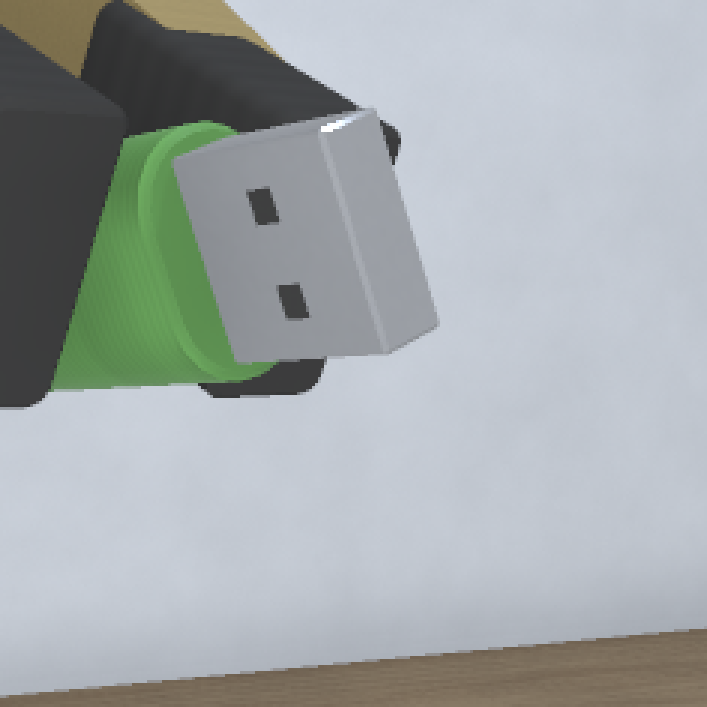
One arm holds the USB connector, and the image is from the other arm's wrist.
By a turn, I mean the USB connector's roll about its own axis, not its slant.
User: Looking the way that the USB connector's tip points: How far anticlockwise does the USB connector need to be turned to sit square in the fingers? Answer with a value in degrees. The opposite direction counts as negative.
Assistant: 20
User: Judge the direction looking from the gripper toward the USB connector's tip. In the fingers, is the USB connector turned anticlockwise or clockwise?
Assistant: clockwise
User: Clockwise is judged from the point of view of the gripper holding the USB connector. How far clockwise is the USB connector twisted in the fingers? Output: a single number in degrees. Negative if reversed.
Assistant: 20
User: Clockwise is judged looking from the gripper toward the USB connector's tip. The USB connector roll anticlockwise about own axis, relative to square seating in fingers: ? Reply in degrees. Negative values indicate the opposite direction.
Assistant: -20
